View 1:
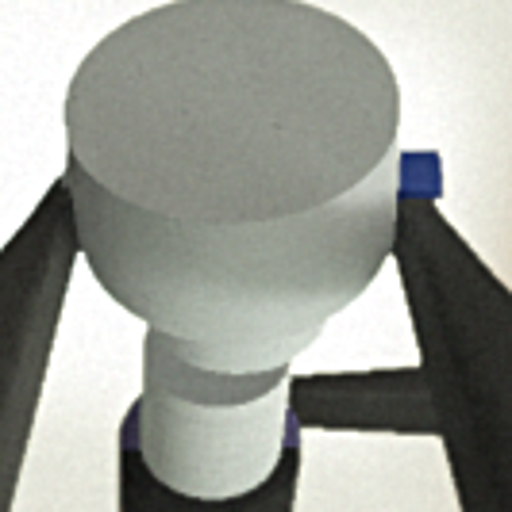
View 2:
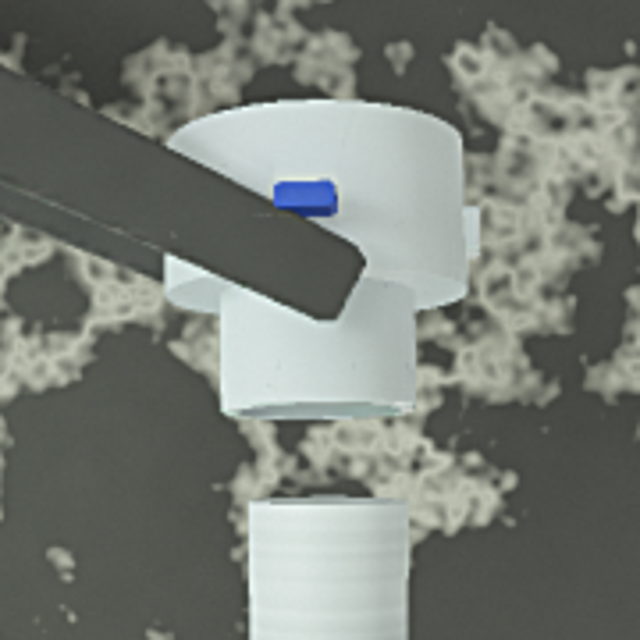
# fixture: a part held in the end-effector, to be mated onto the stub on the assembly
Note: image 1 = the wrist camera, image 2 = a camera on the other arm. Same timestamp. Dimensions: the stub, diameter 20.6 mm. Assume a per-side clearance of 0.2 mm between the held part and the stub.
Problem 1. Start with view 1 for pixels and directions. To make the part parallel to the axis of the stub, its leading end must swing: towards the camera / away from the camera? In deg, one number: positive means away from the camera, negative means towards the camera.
-1.5
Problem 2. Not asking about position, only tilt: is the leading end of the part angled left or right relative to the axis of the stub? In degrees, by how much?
right, 4.5 degrees
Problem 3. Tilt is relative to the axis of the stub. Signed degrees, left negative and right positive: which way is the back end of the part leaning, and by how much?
-4.5°
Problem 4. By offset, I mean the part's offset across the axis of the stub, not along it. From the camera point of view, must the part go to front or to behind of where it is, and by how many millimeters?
To behind, 1.0 mm
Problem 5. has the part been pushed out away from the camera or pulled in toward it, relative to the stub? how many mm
pulled in toward the camera, 1.0 mm
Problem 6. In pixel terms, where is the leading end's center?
(239, 298)
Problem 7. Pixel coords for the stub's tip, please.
(217, 346)
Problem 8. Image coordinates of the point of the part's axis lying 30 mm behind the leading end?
(232, 131)
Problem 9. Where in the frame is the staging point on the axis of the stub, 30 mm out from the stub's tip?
(228, 191)
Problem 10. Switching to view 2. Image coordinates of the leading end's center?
(319, 411)
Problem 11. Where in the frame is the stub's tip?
(328, 500)
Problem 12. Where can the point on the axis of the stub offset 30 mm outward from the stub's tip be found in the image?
(328, 269)
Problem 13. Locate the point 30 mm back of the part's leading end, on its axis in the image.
(315, 183)
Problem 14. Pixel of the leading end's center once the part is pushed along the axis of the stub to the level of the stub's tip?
(319, 501)
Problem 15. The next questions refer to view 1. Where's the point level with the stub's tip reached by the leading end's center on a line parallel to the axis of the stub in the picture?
(234, 353)
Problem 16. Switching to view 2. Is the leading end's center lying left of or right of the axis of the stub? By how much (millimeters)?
left, 1.2 mm
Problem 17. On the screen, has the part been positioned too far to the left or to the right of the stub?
It has been positioned too far to the left.
